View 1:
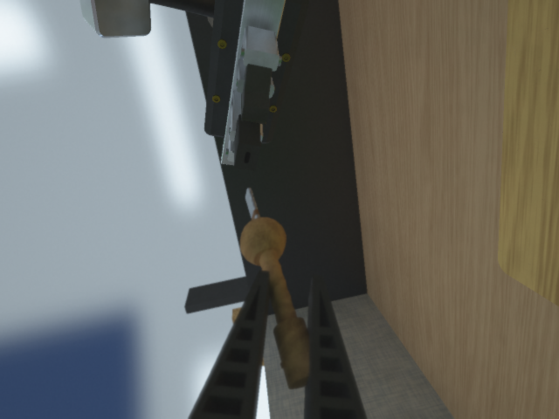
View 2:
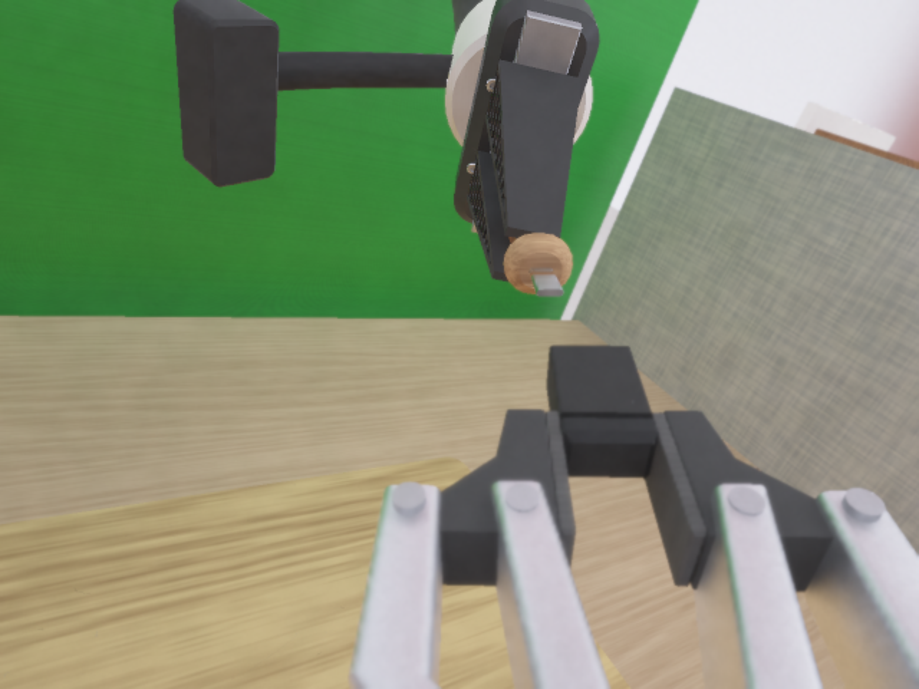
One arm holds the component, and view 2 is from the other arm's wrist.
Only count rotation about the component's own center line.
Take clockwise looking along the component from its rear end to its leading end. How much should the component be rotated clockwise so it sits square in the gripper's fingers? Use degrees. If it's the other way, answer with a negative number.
-13
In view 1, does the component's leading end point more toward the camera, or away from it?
away
